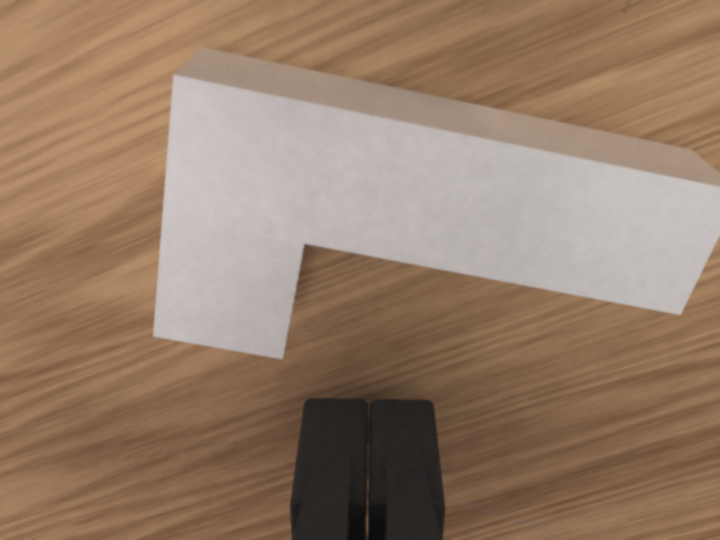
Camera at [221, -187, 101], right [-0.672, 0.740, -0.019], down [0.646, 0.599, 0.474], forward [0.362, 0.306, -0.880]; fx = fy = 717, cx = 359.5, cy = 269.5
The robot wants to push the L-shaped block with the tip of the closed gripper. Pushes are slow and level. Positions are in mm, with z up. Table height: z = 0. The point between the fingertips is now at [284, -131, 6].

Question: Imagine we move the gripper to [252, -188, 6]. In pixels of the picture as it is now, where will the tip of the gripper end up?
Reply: [213, 70]

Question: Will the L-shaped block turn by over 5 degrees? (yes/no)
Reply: yes
